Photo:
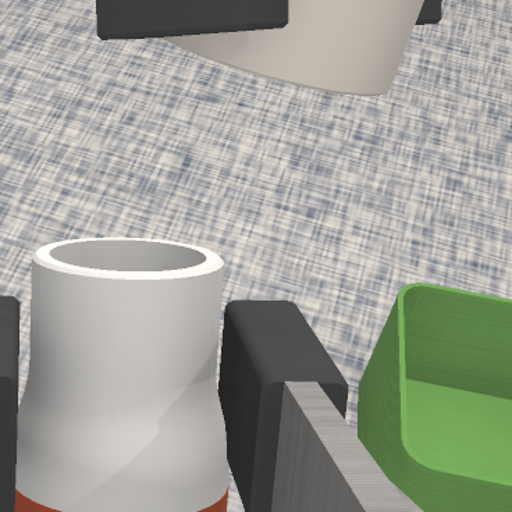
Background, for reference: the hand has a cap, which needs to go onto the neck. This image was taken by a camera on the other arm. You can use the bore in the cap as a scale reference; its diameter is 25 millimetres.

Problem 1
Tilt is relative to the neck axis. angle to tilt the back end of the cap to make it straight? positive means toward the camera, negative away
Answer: -7.4°
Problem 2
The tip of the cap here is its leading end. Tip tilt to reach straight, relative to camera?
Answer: 7.4° toward the camera.
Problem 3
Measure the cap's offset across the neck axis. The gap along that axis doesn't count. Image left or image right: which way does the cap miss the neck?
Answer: Image right
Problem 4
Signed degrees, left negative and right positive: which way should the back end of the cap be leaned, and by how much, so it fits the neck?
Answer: -13.9°
